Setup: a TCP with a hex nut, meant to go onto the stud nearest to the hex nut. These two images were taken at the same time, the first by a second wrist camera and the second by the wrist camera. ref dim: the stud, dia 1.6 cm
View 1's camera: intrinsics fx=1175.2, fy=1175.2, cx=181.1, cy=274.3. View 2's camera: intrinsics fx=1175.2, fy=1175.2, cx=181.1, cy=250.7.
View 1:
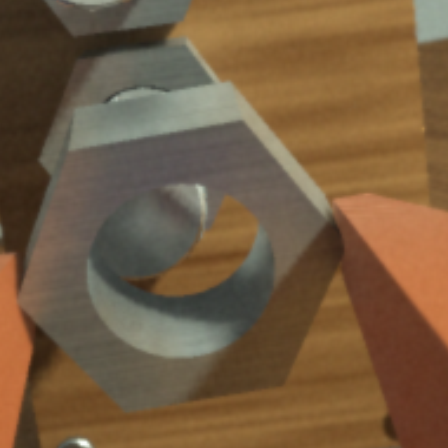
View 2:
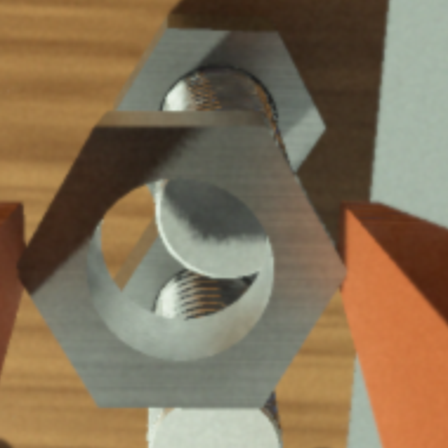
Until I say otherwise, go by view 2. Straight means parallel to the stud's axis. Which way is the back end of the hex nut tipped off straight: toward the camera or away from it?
The back end is tipped toward the camera.

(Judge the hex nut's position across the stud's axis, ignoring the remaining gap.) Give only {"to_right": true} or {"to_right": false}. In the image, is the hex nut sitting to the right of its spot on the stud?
{"to_right": false}

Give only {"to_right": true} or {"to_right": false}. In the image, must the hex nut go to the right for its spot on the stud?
{"to_right": true}
